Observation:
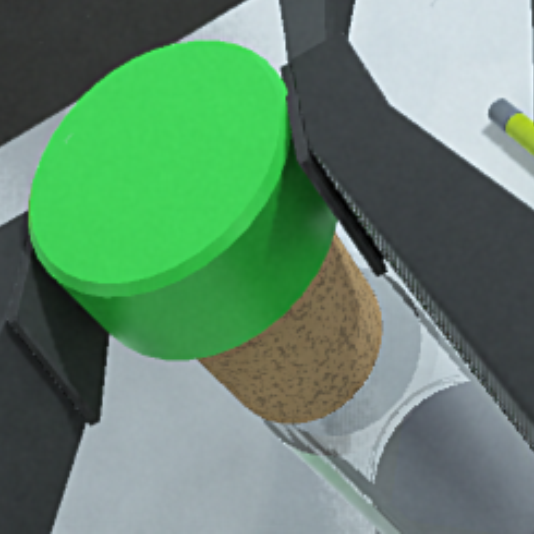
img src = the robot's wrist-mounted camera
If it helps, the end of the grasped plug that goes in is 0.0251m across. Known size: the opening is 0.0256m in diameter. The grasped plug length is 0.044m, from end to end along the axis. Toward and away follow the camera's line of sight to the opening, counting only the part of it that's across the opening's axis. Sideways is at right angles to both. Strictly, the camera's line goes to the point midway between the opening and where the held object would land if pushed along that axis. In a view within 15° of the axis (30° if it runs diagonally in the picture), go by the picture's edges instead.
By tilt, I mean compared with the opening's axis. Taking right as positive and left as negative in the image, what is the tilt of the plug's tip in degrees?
-3°

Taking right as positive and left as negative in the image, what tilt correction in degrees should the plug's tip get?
3°

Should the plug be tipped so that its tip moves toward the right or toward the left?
Its tip should move toward the right.

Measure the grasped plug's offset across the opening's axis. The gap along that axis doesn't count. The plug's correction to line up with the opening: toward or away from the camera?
Away

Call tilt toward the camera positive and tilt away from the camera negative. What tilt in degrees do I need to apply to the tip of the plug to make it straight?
+3°

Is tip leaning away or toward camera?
away

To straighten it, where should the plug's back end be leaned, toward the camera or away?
It should be leaned away from the camera.
